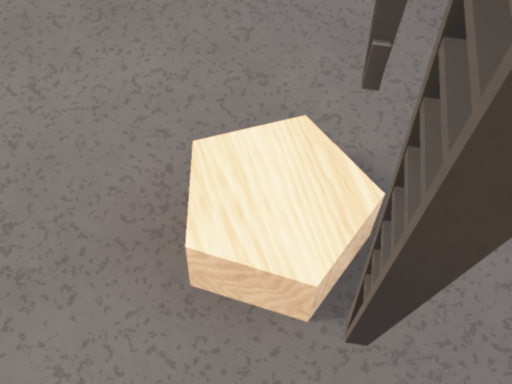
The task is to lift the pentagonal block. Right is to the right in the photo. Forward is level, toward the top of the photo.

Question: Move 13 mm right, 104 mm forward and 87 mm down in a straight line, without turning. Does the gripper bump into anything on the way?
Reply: Yes
